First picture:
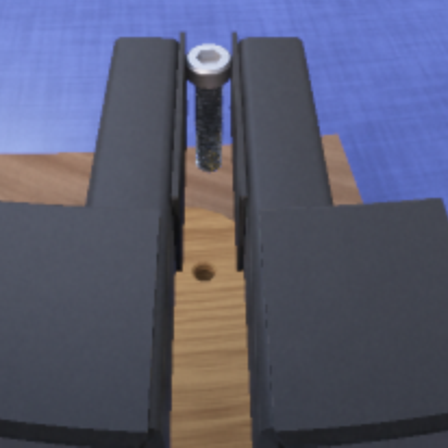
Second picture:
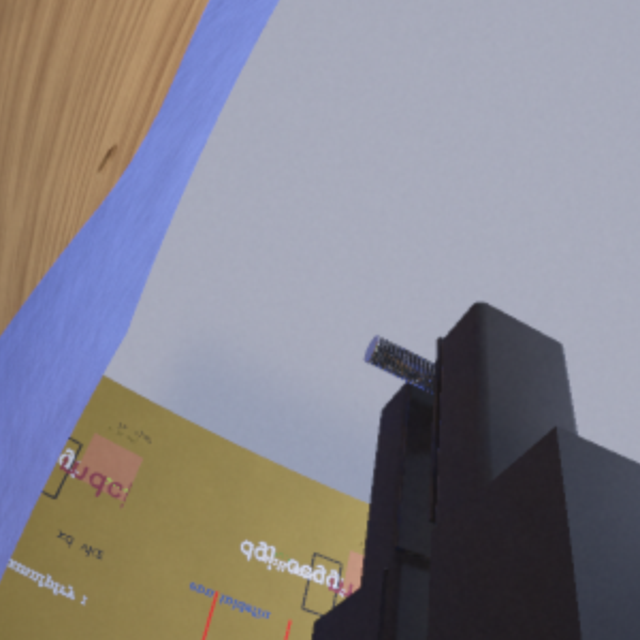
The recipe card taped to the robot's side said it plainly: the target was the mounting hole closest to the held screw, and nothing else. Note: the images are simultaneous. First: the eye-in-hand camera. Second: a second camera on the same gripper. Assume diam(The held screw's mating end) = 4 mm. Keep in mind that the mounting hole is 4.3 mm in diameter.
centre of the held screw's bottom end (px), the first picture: (209, 163)
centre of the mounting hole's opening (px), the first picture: (204, 272)
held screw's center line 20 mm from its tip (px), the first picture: (208, 61)
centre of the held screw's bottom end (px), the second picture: (370, 348)
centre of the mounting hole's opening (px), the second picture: (106, 161)
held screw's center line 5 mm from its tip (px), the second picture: (404, 364)
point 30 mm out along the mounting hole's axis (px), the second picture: (302, 274)
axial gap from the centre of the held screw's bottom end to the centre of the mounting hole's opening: 4.16 cm
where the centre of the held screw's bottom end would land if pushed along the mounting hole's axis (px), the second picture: (82, 186)
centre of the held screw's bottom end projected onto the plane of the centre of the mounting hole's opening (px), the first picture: (205, 299)

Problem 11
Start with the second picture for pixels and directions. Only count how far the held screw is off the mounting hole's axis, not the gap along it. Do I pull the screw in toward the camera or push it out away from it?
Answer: Push it out away from the camera, 5.0 mm.

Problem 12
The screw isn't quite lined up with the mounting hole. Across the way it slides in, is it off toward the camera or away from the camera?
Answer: toward

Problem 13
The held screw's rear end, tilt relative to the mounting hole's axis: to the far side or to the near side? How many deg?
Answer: 0°

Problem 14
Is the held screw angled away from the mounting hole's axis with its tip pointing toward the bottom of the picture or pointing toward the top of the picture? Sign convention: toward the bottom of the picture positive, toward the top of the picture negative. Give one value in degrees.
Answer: 1

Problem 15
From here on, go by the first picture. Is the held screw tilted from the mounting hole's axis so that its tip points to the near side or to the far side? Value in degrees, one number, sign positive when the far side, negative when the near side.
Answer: -1

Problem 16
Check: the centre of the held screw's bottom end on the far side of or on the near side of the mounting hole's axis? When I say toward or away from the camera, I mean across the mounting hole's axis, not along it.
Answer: near side

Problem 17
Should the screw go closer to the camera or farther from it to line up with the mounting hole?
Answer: Farther
